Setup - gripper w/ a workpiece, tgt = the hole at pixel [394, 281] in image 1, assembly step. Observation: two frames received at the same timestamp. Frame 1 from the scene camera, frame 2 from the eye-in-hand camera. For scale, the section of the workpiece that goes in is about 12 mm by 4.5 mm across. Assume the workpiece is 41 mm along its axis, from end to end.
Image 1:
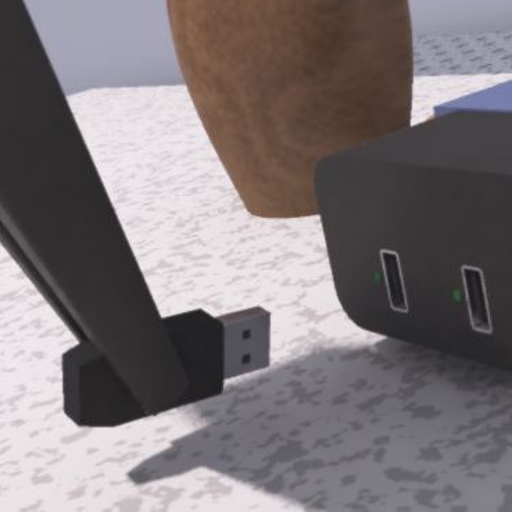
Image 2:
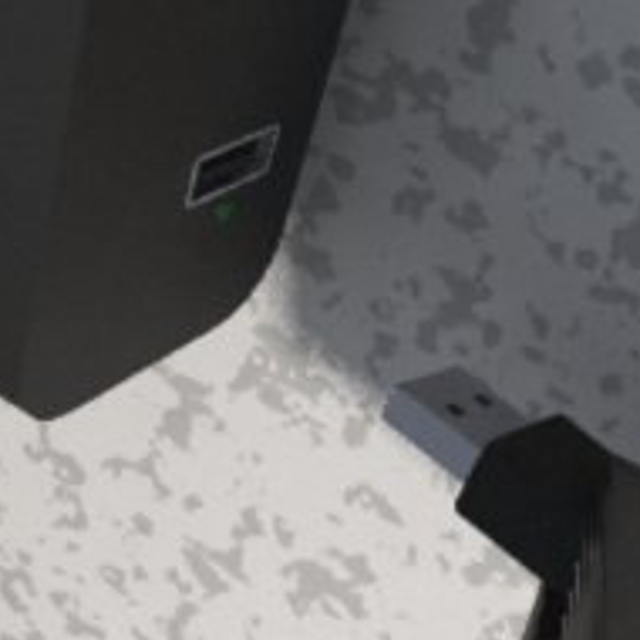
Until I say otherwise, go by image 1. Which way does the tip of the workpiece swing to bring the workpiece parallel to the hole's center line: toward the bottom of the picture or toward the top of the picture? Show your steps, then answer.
Tip at (264, 335)
30 mm back along its center line: (126, 374)
If it were straight, that would be at (131, 396)
The difference has a component of 22.2 px toward the top of the picture
At about 5.38 px/mm, that's 22.2 / 5.38 = 4.1 mm
Its rear end leans asin(4.1 / 30) = 8° that way, so its tip points toward the bottom of the picture
Answer: up

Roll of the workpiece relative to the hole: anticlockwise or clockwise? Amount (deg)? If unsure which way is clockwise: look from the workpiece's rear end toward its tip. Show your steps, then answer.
Across its tip, its midline runs from (264, 362) to (265, 308)
Matched to the hole, that would run from (267, 364) to (262, 307)
So it's rolled about 10° clockwise
Answer: clockwise, 10 degrees

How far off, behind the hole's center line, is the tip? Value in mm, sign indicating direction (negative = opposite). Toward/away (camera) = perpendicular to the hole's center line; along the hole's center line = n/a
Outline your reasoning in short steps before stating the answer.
Image 1: tip at (264, 335), hole at (394, 281)
Image 2: tip at (419, 390), hole at (233, 164)
Let g be the gap along the axis, d the offset away from image 1's camera, and s the offset downward in image 1
s ≈ -0.8 mm
In image 1 it looks 28.4 mm out along the axis: 0.83 g + 0.56 d = 28.4
In image 2 it looks 9.5 mm across the axis (down is positive): 0.55 d - 0.84 s = 9.5
Solving: g = 23.4 mm, d = 16.1 mm
Answer: 16.1
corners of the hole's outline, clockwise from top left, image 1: (381, 251), (396, 254), (407, 310), (392, 306)
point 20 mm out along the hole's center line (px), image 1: (316, 316)
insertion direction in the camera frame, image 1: [0.72, -0.27, 0.64]
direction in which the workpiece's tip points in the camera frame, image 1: [0.74, -0.13, 0.66]
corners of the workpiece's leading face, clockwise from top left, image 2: (394, 382), (459, 363), (442, 396), (377, 418)
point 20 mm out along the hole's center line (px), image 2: (406, 273)
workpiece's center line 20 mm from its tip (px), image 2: (565, 505)
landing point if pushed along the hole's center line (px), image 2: (234, 272)
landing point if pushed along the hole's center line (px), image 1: (354, 294)

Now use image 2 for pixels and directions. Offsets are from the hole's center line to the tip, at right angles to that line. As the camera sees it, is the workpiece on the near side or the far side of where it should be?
the far side

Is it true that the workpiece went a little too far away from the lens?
Yes

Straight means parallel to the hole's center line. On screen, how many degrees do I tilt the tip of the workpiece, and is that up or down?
5°, down
